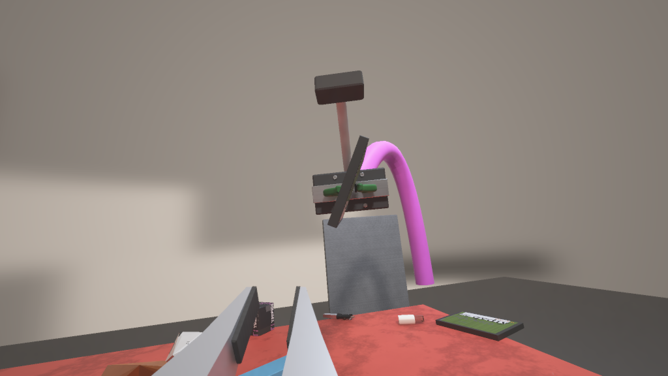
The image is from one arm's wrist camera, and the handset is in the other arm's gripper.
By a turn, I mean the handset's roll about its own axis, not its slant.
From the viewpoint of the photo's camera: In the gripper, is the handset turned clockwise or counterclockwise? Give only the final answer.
Clockwise
